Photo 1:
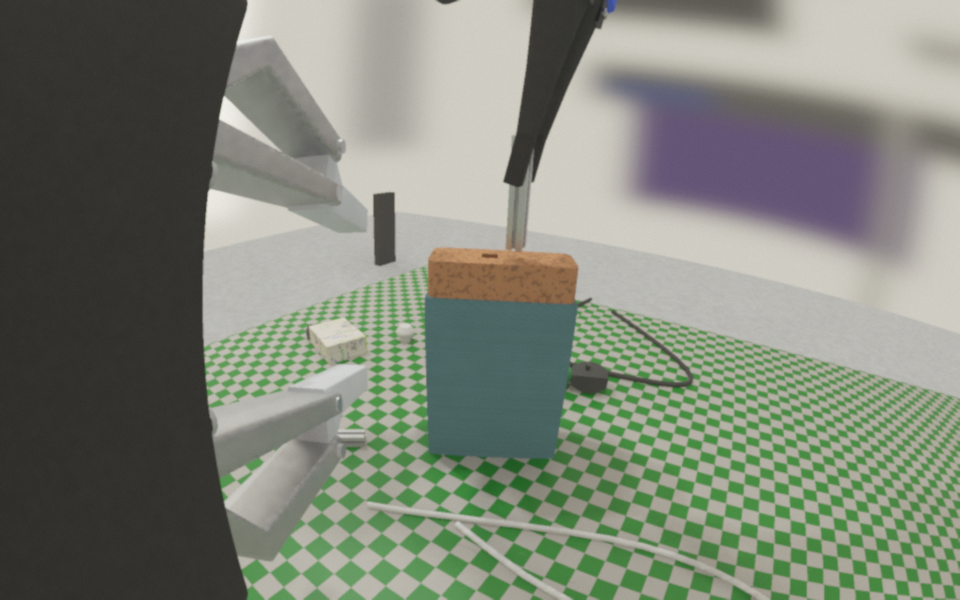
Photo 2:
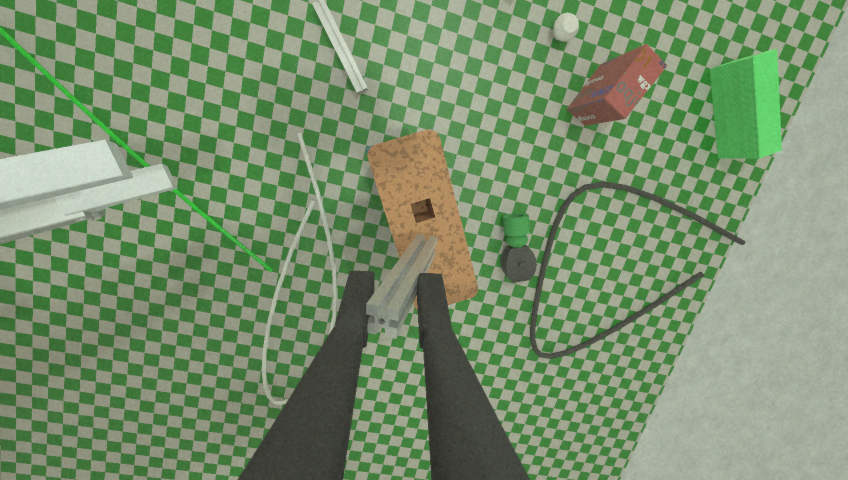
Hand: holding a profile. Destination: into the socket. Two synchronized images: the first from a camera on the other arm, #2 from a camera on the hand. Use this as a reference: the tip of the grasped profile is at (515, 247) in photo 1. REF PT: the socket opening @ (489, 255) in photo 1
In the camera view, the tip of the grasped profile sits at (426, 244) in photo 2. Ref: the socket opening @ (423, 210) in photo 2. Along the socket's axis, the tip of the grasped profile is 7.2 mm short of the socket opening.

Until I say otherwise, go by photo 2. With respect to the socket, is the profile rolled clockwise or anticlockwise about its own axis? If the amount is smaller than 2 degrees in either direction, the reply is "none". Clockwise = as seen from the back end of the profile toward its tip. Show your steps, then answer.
Across its tip, its midline runs from (417, 243) to (436, 246)
Matched to the socket, that would run from (417, 246) to (436, 242)
So it's rolled about 22° clockwise
Final answer: clockwise
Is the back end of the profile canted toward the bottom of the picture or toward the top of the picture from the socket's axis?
down
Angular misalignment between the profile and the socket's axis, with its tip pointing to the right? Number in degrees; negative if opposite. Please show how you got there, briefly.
Tip at (426, 244)
50 mm back along its center line: (400, 288)
If it were straight, that would be at (441, 280)
The difference has a component of 39.8 px to the left
At about 2.77 px/mm, that's 39.8 / 2.77 = 14.4 mm
Its back end leans asin(14.4 / 50) = 17° that way, so its tip points to the right
Final answer: +17
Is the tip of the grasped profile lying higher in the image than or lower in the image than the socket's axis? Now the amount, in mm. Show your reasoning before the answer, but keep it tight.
Tip at (426, 244), socket at (423, 210)
Gap along the axis ≈ 7.2 mm
Pushed straight in, it lands at (425, 241)
Its miss has a component of 30.7 px toward the bottom of the picture
Scale that way ≈ 1.89 px/mm
Offset = 30.7 / 1.89 = 16.2 mm
Final answer: lower, 16.2 mm
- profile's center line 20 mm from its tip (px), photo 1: (517, 218)
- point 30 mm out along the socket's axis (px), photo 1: (492, 209)
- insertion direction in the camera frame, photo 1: [-0.04, 0.94, 0.35]
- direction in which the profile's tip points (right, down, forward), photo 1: [-0.03, 0.79, 0.61]
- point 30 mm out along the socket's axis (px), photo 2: (429, 221)
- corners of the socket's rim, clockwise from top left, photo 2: (410, 203), (430, 198), (435, 217), (416, 223)
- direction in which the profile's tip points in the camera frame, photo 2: [0.19, -0.30, 0.93]
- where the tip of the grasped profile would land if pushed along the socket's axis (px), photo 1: (515, 258)
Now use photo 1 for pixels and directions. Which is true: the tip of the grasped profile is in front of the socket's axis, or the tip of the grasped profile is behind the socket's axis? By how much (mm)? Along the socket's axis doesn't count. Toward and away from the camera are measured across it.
in front, 2.8 mm
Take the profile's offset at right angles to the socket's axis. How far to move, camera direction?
2.8 mm away from the camera.
